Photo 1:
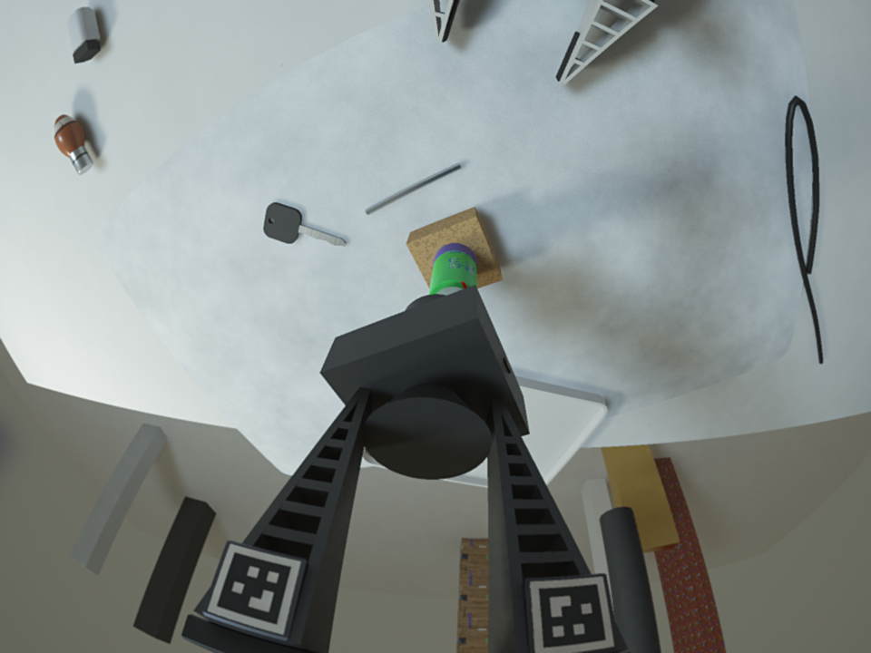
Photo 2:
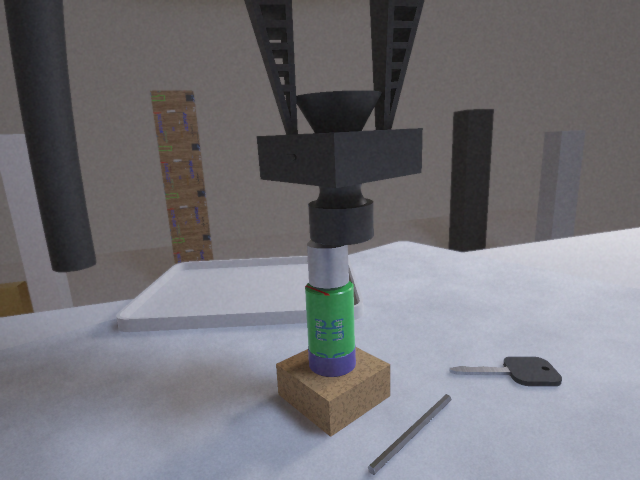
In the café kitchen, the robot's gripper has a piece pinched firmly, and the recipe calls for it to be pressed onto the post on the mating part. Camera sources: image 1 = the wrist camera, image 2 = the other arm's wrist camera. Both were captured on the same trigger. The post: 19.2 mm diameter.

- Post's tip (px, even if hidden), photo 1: (451, 331)
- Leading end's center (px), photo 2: (341, 236)
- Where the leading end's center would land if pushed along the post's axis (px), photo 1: (437, 323)
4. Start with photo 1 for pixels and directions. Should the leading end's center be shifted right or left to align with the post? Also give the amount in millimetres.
6.0 mm right
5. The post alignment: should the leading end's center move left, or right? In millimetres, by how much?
6.0 mm right
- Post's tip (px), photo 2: (327, 239)
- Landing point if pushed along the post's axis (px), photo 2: (341, 239)
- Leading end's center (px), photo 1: (437, 325)
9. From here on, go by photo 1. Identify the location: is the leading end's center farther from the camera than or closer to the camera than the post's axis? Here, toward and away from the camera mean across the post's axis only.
Closer
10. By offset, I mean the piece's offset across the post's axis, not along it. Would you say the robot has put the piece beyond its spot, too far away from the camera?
No
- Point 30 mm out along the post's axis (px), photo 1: (448, 382)
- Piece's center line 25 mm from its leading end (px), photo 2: (339, 181)
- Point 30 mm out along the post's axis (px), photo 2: (324, 173)
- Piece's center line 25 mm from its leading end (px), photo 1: (433, 364)
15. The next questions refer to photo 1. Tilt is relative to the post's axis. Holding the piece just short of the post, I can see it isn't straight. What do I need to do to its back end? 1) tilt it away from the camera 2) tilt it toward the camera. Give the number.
1
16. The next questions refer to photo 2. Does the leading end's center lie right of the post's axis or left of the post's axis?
Right
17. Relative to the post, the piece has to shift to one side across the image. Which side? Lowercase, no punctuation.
left
